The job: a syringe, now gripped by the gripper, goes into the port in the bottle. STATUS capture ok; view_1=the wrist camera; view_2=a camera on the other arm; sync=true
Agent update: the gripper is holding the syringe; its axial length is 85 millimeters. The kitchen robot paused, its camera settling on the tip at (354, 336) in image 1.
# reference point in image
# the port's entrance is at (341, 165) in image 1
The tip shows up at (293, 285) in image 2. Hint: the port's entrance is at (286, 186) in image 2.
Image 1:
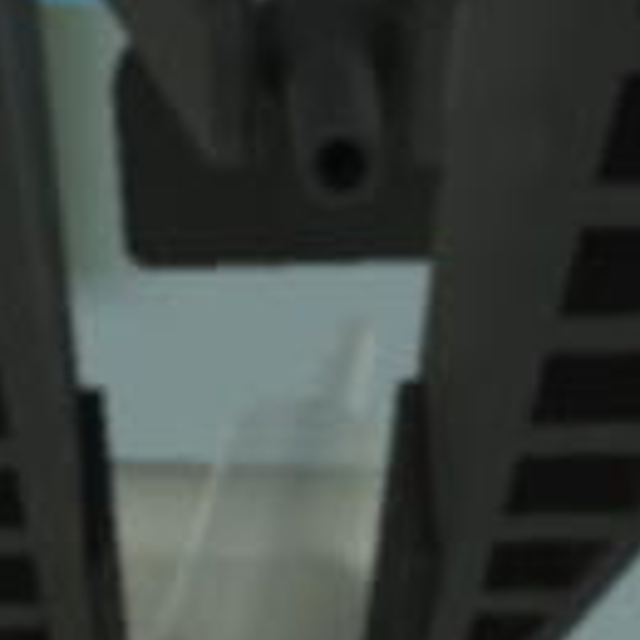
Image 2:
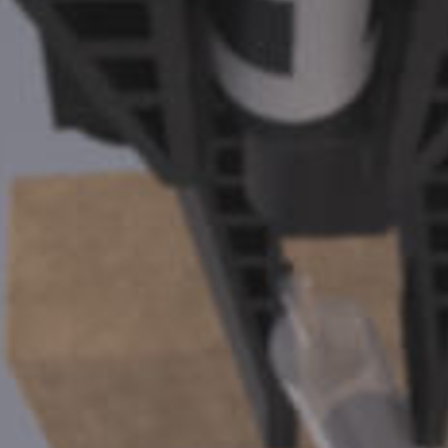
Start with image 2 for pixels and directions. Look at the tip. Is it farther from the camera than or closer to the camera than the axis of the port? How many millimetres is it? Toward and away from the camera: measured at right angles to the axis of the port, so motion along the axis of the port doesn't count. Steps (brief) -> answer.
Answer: Tip at (293, 285), port at (286, 186)
Gap along the axis ≈ 37.3 mm
Pushed straight in, it lands at (301, 160)
Its miss has a component of 26.9 px farther from the camera
Scale that way ≈ 7.93 px/mm
Offset = 26.9 / 7.93 = 3.4 mm
Answer: 3.4 mm farther

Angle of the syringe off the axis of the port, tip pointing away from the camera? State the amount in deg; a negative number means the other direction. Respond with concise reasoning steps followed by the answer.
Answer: Tip at (293, 285)
50 mm back along its center line: (366, 431)
If it were straight, that would be at (286, 396)
The difference has a component of 34.9 px closer to the camera
At about 5.53 px/mm, that's 34.9 / 5.53 = 6.3 mm
Its tail end leans asin(6.3 / 50) = 7° that way, so its tip points farther from the camera
Answer: 7

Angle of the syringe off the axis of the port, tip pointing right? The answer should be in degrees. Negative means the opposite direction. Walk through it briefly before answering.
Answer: Tip at (293, 285)
50 mm back along its center line: (366, 431)
If it were straight, that would be at (286, 396)
The difference has a component of 81.1 px right
At about 5.85 px/mm, that's 81.1 / 5.85 = 13.9 mm
Its tail end leans asin(13.9 / 50) = 16° that way, so its tip points left
Answer: -16

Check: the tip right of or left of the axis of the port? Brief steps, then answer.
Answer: Tip at (293, 285), port at (286, 186)
Gap along the axis ≈ 37.3 mm
Pushed straight in, it lands at (301, 160)
Its miss has a component of 13.5 px right
Scale that way ≈ 8.79 px/mm
Offset = 13.5 / 8.79 = 1.5 mm
Answer: Right
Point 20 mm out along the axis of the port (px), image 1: (356, 268)
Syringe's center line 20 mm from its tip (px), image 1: (308, 494)
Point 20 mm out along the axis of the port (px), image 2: (283, 257)
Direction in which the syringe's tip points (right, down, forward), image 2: [-0.25, -0.39, -0.89]
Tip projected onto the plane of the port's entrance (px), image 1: (324, 133)

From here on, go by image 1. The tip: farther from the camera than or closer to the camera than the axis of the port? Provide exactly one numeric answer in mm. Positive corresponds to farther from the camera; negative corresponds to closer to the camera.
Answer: -3.5

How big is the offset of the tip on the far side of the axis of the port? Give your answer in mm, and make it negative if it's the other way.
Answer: -3.5
